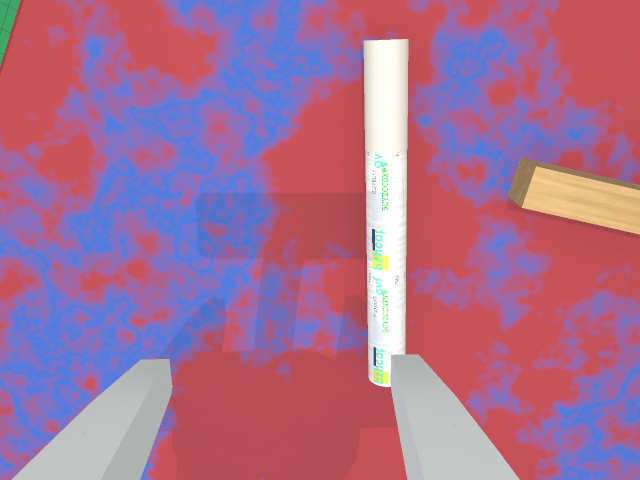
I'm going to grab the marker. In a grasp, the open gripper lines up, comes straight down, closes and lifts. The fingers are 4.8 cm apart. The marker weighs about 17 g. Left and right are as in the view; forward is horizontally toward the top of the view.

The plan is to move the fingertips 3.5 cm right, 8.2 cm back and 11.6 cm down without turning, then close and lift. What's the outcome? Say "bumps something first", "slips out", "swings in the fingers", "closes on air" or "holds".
closes on air
